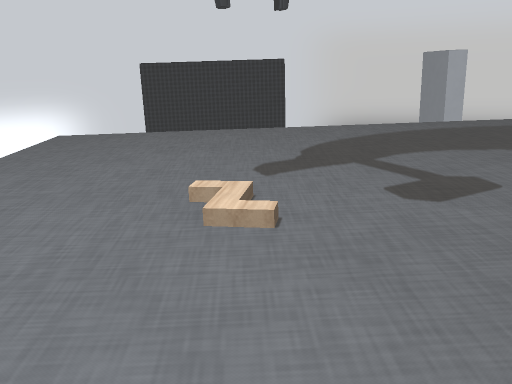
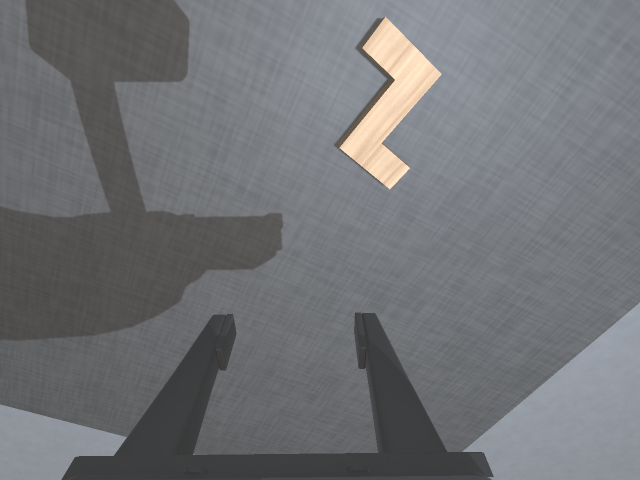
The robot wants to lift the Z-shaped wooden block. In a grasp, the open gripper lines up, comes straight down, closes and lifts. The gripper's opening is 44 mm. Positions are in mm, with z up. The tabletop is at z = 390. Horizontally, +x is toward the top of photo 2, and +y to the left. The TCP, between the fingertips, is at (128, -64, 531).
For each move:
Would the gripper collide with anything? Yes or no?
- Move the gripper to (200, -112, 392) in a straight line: Yes
